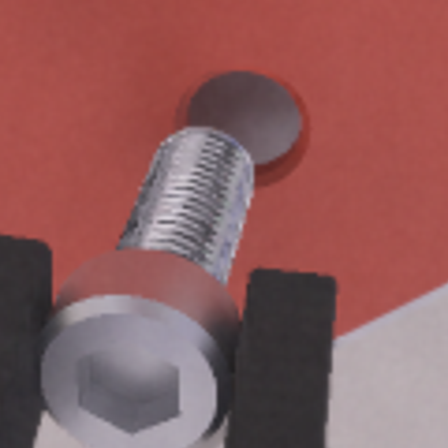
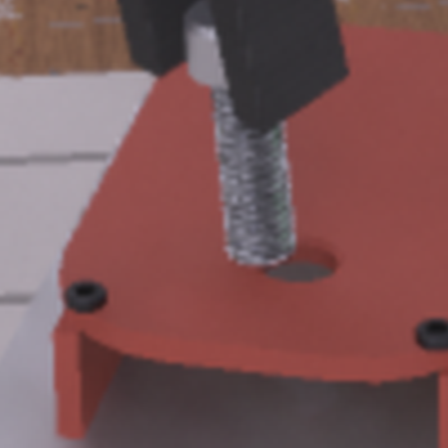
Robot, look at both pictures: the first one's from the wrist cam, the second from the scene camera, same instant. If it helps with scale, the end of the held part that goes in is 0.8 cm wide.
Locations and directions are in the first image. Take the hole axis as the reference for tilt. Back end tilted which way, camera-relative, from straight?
Away from the camera.
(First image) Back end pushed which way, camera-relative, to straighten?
Toward the camera.
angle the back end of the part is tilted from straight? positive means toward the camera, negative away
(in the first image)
-3°
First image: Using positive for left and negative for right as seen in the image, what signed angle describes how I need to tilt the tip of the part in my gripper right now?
3°
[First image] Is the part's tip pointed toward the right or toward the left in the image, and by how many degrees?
Toward the right, 3°
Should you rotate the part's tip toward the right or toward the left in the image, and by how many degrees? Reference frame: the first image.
Toward the left, 3°
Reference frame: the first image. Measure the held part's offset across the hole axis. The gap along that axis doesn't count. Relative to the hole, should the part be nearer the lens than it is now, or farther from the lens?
Nearer
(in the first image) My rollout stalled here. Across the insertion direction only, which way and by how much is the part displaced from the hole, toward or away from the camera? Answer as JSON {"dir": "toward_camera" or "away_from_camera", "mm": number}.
{"dir": "away_from_camera", "mm": 3.6}
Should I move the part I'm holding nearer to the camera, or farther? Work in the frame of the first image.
I should move it nearer.
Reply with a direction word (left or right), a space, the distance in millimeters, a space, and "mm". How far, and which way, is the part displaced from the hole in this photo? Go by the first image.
left 2.1 mm
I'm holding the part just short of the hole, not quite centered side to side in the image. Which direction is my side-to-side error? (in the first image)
Leftward.
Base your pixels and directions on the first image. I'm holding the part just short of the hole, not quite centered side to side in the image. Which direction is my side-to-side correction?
Rightward.
